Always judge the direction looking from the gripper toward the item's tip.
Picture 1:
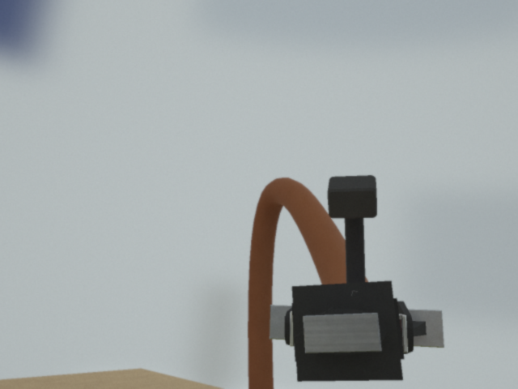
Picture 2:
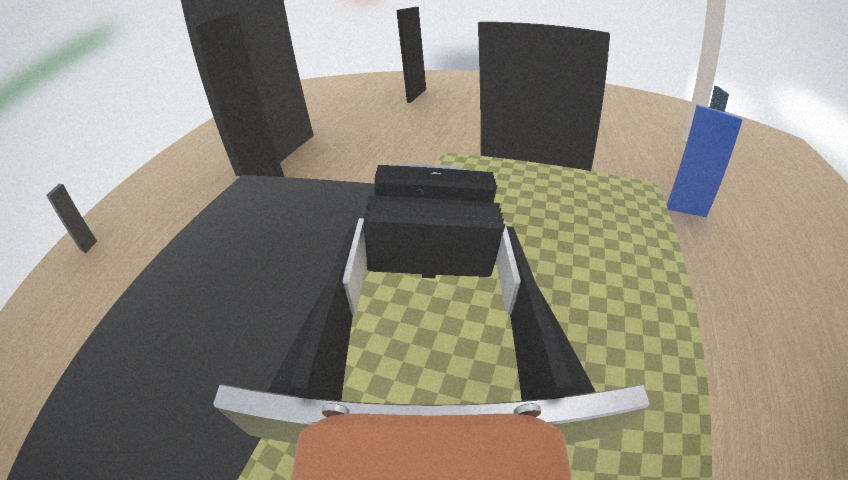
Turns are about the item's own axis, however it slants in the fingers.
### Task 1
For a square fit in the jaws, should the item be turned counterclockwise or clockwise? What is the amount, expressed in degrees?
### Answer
counterclockwise, 4 degrees

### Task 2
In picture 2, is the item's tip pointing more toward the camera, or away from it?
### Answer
away
